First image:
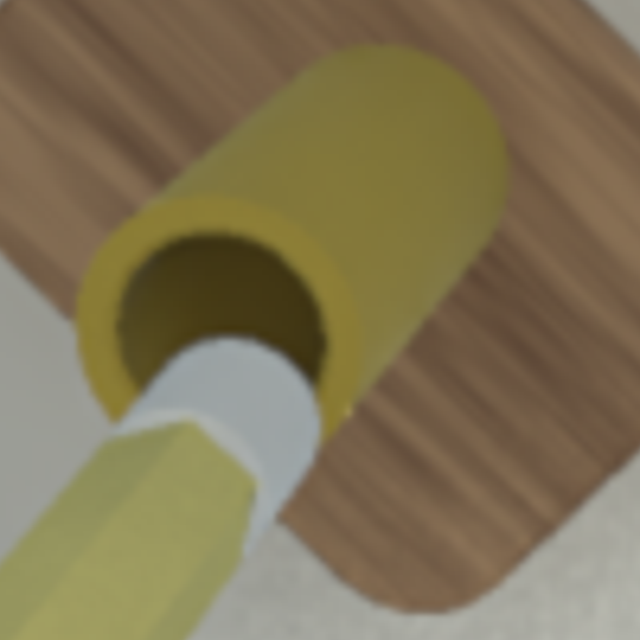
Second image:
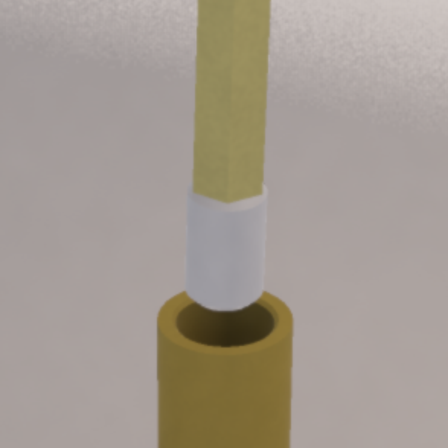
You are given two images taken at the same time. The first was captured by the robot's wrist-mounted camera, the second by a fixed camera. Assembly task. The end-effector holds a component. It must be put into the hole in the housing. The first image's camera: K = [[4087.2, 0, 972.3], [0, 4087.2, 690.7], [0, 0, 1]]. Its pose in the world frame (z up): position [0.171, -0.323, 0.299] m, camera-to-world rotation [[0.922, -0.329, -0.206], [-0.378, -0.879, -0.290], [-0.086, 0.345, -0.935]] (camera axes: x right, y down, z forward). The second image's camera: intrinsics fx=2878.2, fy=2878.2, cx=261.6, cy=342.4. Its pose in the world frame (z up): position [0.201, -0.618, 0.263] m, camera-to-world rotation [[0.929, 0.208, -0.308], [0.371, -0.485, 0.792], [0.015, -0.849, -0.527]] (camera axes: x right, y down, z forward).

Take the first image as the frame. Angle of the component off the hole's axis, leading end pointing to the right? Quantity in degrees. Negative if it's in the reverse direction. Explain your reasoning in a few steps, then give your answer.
Leading end at (239, 416)
30 mm back along its center line: (95, 603)
If it were straight, that would be at (73, 600)
The difference has a component of 21.6 px to the right
At about 21.33 px/mm, that's 21.6 / 21.33 = 1.0 mm
Its rear end leans asin(1.0 / 30) = 2° that way, so its leading end points to the left
=> -2
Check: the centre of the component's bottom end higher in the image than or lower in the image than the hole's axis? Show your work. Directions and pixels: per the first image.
Leading end at (239, 416), hole at (218, 339)
Gap along the axis ≈ 5.4 mm
Pushed straight in, it lands at (264, 388)
Its miss has a component of 47.9 px toward the bottom of the picture
Scale that way ≈ 17.95 px/mm
Offset = 47.9 / 17.95 = 2.7 mm
=> Lower
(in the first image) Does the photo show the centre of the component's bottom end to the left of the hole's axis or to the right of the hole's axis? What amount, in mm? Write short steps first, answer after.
Leading end at (239, 416), hole at (218, 339)
Gap along the axis ≈ 5.4 mm
Pushed straight in, it lands at (264, 388)
Its miss has a component of 42.9 px to the right
Scale that way ≈ 18.22 px/mm
Offset = 42.9 / 18.22 = 2.4 mm
=> 2.4 mm right
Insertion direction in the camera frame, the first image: [0.09, -0.34, 0.93]
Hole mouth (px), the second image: (225, 318)
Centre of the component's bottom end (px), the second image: (223, 294)
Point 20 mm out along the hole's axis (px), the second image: (226, 166)
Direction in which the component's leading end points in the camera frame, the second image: [-0.04, 0.83, 0.55]
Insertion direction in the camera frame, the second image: [-0.02, 0.85, 0.53]
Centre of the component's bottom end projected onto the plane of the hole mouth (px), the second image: (223, 335)
